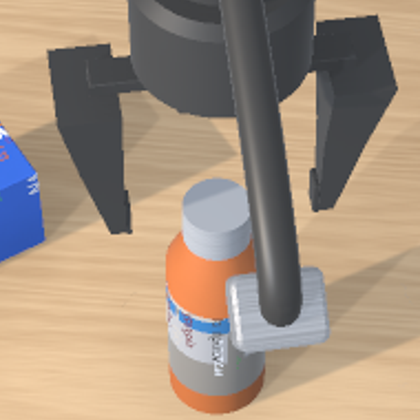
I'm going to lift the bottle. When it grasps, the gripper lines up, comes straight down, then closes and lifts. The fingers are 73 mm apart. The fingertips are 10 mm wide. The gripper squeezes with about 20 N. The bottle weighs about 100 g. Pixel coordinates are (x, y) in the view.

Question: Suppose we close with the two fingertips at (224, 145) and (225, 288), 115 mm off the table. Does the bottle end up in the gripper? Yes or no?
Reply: Yes
